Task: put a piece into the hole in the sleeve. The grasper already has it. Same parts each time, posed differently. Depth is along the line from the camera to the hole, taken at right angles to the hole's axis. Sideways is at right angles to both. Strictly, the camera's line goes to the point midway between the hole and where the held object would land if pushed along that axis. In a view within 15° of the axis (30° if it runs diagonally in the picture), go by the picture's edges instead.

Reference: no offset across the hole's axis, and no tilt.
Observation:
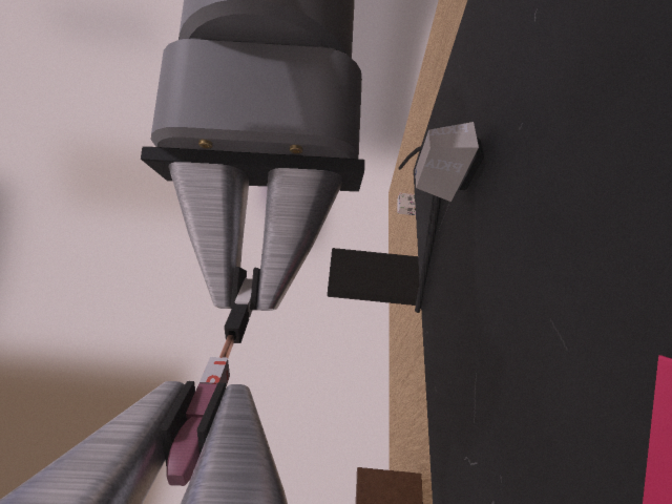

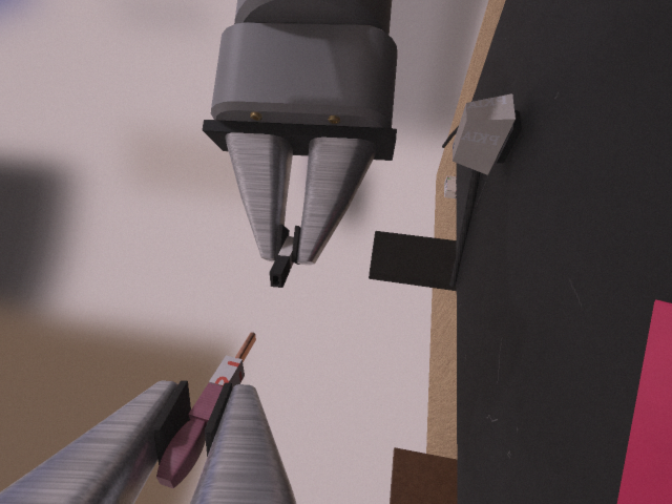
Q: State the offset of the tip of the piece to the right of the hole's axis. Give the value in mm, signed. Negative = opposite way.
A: 1.0
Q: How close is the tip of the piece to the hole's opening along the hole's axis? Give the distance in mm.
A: 29.9 mm

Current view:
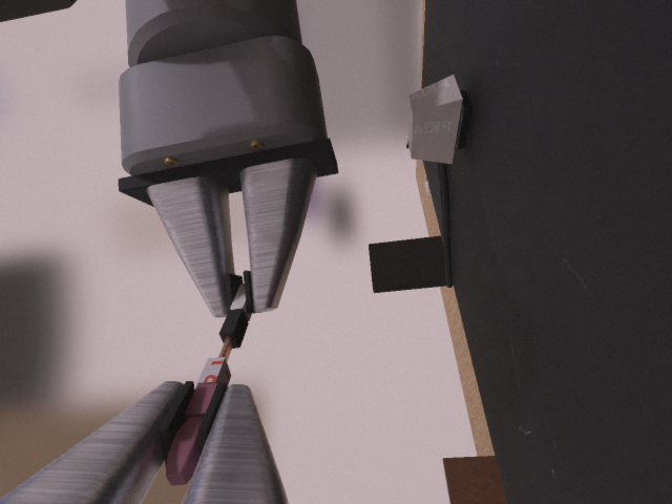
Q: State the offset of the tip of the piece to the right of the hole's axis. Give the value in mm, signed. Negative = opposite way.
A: 0.1
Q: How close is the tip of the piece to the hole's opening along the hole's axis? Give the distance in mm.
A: 0.2 mm

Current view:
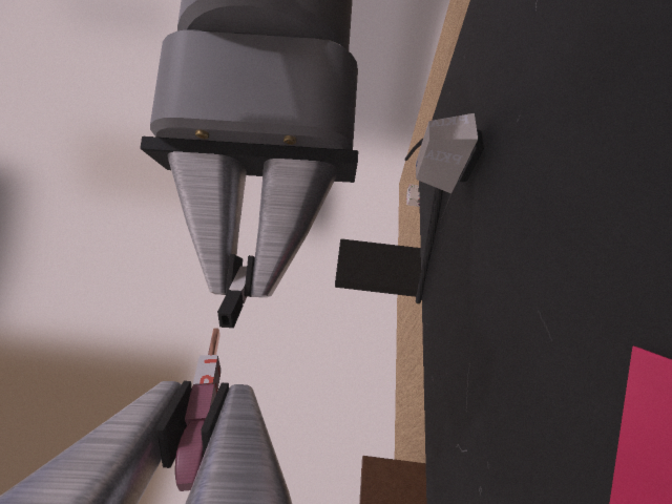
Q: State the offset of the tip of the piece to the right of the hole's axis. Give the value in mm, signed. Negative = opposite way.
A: -1.1
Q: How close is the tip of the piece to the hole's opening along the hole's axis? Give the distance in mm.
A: 8.3 mm

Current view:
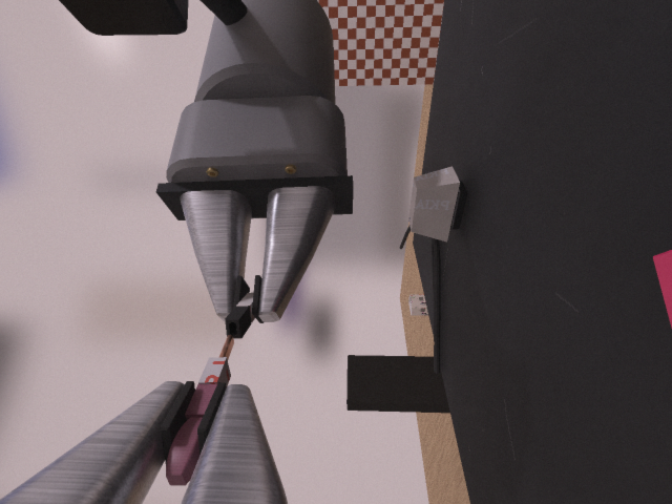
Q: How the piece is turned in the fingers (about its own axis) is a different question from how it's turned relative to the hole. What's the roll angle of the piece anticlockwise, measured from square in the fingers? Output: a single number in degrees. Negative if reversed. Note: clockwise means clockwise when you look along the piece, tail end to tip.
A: 5
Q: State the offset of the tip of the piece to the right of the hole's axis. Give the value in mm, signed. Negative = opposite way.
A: -0.7
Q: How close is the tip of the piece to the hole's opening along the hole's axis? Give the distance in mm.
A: 0.8 mm

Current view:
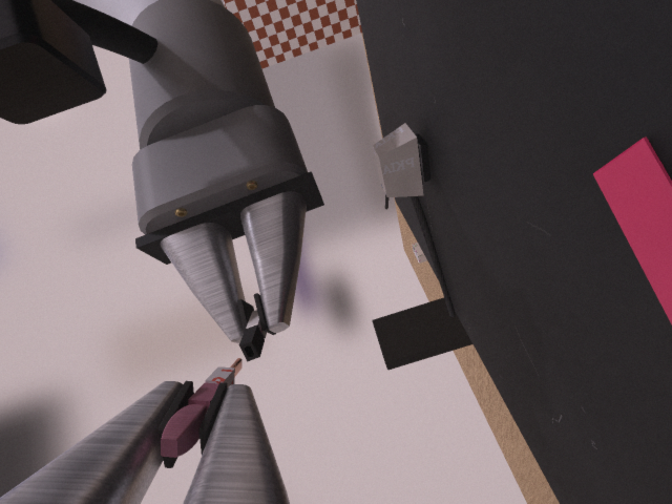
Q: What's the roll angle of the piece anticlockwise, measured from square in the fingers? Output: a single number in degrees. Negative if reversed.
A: 0
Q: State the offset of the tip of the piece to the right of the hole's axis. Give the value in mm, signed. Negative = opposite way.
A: -1.9
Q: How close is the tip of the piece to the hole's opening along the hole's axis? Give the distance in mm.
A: 6.3 mm

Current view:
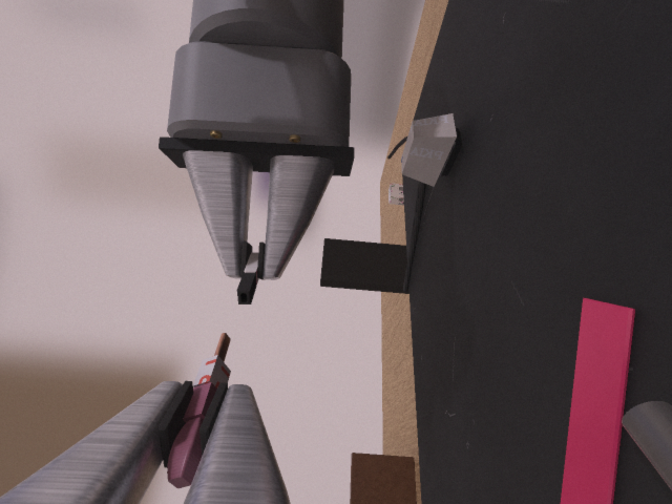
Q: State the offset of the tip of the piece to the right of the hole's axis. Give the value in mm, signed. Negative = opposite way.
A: -1.4
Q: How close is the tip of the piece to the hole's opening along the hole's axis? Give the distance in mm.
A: 25.9 mm

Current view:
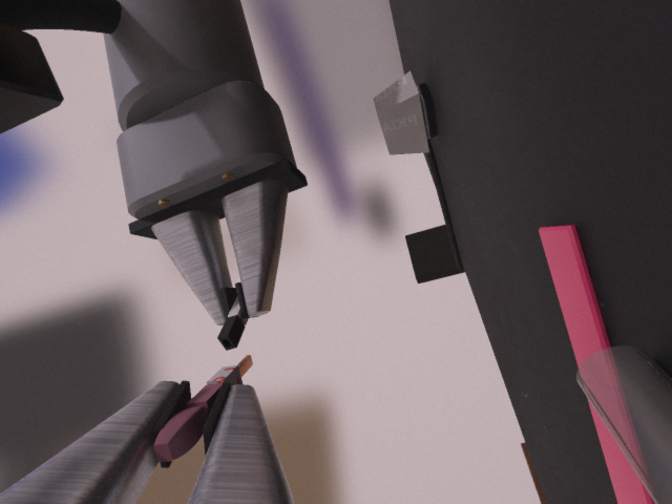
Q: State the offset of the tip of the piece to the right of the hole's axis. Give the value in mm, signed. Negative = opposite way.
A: 10.1
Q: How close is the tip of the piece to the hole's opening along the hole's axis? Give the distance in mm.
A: 19.2 mm
